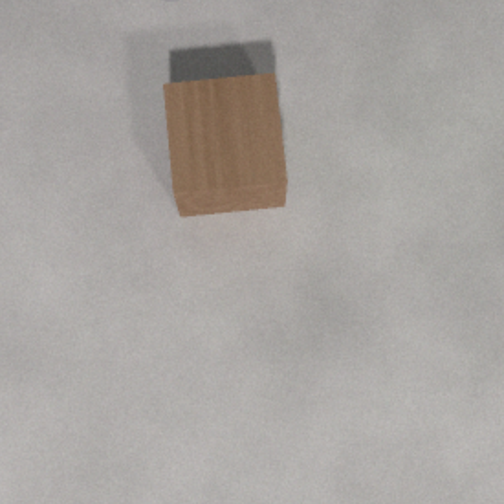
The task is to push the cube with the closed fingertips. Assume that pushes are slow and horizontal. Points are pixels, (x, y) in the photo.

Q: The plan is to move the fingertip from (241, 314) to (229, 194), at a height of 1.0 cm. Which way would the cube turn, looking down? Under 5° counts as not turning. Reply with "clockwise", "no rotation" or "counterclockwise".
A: no rotation
